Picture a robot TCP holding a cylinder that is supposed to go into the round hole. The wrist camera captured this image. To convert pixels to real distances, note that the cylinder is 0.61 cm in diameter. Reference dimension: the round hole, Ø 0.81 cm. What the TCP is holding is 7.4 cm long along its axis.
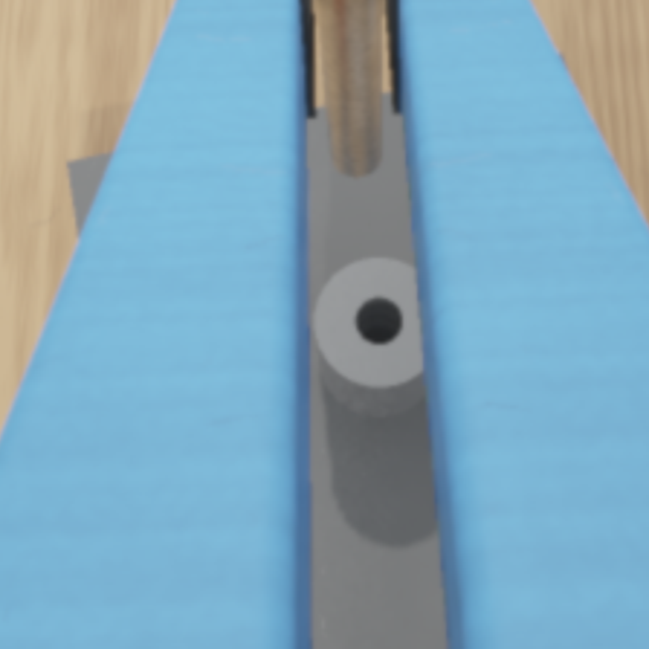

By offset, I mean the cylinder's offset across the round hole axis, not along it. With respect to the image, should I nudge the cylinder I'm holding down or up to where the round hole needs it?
up
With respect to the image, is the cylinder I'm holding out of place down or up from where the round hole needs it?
down
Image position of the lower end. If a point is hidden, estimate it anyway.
[356, 154]
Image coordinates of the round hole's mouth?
[379, 320]
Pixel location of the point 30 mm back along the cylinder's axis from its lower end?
[350, 34]
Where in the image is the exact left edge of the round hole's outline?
[355, 321]
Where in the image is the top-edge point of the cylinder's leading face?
[356, 136]
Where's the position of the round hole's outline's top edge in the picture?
[378, 297]
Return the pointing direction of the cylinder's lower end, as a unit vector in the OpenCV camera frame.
[0.03, 0.49, 0.87]
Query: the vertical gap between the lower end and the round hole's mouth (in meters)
0.088 m
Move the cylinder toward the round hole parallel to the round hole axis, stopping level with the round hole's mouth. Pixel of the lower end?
[360, 351]
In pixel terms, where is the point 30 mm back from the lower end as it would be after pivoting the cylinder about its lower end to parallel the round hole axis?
[353, 37]
